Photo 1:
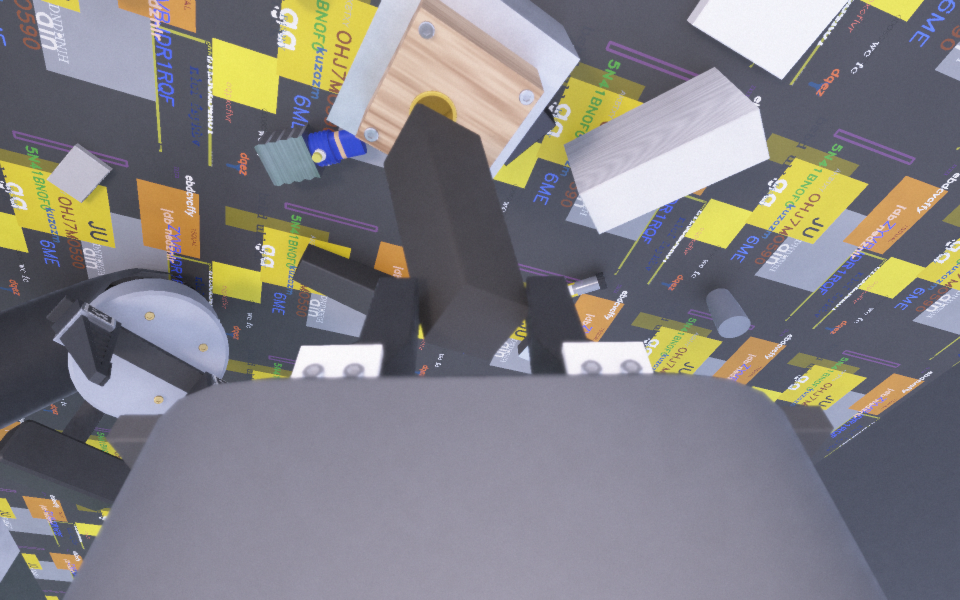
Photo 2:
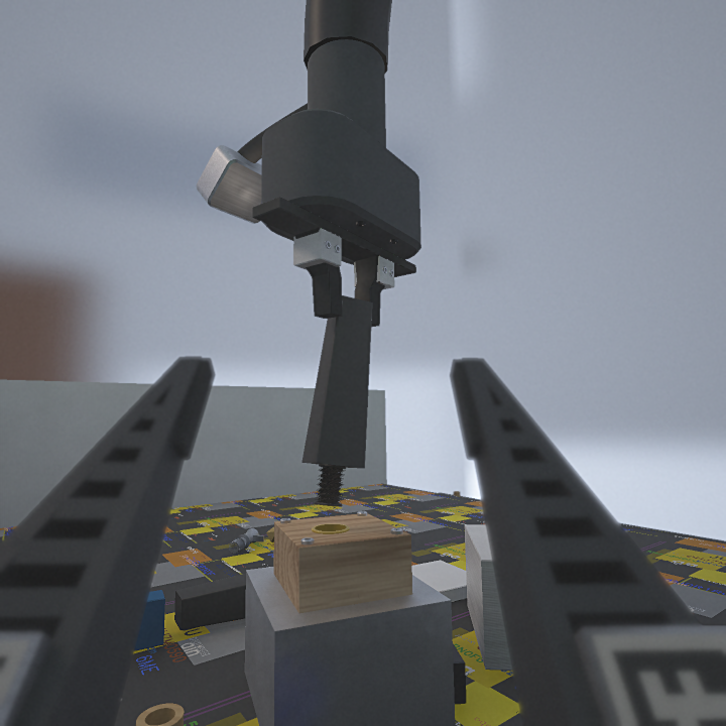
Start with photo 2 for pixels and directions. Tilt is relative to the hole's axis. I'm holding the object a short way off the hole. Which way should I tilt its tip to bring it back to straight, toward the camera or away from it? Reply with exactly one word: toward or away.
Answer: away
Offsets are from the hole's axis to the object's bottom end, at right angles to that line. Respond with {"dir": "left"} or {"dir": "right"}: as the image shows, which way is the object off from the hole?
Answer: {"dir": "left"}
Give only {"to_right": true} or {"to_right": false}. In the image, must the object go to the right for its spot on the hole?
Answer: {"to_right": true}
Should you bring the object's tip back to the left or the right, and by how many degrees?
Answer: The right, 7°
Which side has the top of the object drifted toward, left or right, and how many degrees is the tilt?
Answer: Right, 7°
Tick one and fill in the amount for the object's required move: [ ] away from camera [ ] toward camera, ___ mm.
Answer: Away from camera, 2 mm
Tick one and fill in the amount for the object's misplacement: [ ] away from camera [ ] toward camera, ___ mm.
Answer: Toward camera, 2 mm
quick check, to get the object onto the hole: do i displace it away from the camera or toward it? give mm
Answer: away from the camera, 2 mm
